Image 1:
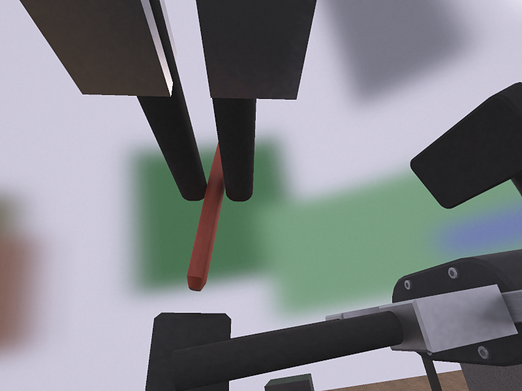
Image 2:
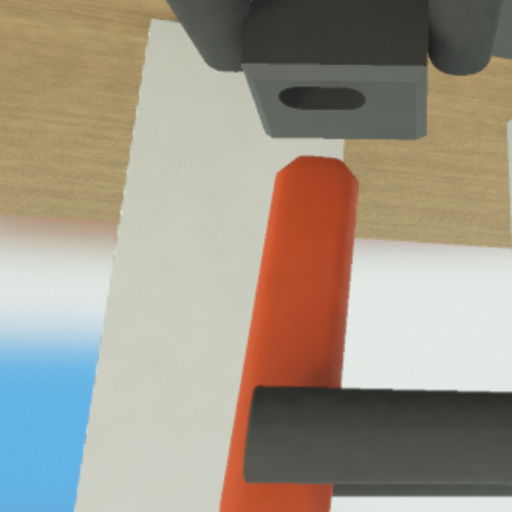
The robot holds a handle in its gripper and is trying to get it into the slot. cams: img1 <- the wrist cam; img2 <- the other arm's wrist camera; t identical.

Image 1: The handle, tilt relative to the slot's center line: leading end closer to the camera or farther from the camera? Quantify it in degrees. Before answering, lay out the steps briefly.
Leading end at [194, 289]
50 mm back along its center line: [216, 187]
If it were straight, that would be at [202, 185]
The difference has a component of 0.4 px farther from the camera
At about 0.86 px/mm, that's 0.4 / 0.86 = 0.5 mm
Its tail end leans asin(0.5 / 50) = 1° that way, so its leading end points closer to the camera
So: 1 deg closer

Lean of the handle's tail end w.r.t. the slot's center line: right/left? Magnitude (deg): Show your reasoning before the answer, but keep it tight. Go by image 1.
Leading end at [194, 289]
50 mm back along its center line: [216, 187]
If it were straight, that would be at [202, 185]
The difference has a component of 13.3 px right
At about 2.04 px/mm, that's 13.3 / 2.04 = 6.5 mm
Its tail end leans asin(6.5 / 50) = 7° that way, so its leading end points left
So: 7 deg right

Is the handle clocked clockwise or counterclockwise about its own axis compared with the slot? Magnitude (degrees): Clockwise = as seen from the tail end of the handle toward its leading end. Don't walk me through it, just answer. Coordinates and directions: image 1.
8 deg clockwise

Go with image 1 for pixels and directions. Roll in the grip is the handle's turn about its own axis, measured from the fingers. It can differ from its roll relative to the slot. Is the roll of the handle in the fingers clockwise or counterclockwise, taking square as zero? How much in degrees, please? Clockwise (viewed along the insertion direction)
0 deg
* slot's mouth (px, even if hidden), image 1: [206, 316]
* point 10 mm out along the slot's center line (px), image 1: [207, 291]
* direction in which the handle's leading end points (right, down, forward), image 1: [-0.13, 0.89, -0.43]
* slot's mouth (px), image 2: [322, 98]
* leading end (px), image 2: [319, 162]
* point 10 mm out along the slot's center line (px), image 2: [317, 145]
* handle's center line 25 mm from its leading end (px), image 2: [304, 286]
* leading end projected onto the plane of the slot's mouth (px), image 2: [324, 113]
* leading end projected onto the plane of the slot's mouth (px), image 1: [192, 316]

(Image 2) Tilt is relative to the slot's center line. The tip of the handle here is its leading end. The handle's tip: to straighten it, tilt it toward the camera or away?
Toward, by 7°.
